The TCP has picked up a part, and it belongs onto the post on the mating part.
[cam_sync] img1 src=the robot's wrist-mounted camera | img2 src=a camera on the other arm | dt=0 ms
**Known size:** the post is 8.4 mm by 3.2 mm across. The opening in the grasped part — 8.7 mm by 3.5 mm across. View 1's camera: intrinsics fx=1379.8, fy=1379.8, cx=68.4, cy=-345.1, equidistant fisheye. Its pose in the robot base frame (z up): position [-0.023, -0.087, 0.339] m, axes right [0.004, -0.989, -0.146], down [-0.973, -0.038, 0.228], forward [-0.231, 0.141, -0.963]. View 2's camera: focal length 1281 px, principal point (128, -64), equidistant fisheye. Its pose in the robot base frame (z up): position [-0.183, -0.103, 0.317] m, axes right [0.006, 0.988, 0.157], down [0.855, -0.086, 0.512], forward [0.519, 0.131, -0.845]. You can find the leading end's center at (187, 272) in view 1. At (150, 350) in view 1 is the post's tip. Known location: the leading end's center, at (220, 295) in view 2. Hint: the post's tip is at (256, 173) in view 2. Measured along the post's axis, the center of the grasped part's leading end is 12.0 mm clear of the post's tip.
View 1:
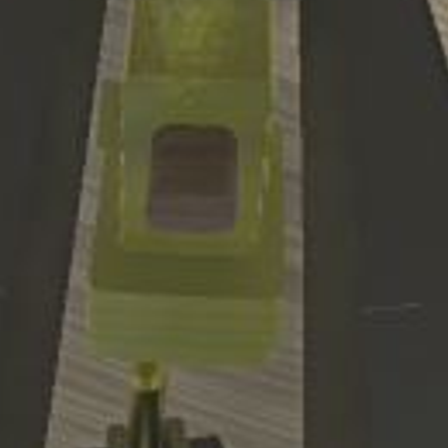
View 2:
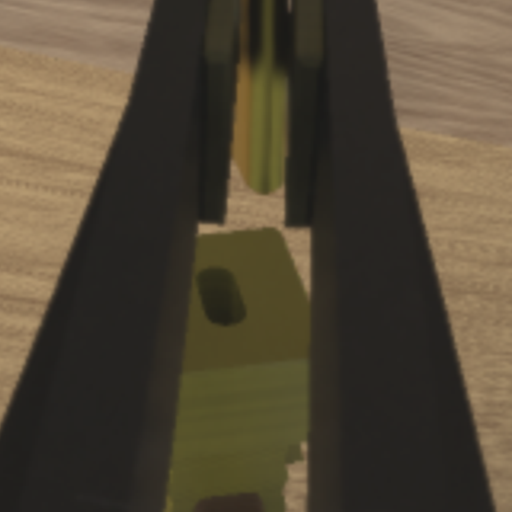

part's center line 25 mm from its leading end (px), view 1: (199, 61)
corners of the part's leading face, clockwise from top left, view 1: (109, 185), (274, 192), (274, 368), (87, 359)
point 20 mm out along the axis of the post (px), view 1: (155, 209)
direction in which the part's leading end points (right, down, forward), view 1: [0.02, 0.91, 0.42]
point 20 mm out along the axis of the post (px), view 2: (251, 362)
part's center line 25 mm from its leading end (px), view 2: (217, 497)
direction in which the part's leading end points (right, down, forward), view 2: [-0.03, -0.94, -0.34]
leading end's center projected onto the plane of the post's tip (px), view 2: (221, 177)
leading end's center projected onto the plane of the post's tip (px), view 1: (181, 353)
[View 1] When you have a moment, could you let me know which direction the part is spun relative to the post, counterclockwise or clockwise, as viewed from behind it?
Counterclockwise
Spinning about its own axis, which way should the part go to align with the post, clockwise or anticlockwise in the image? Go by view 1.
It should go clockwise.
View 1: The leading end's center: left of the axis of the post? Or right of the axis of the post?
right
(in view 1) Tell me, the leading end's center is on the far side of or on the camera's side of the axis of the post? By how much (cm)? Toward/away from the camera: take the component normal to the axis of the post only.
camera's side, 0.01 cm
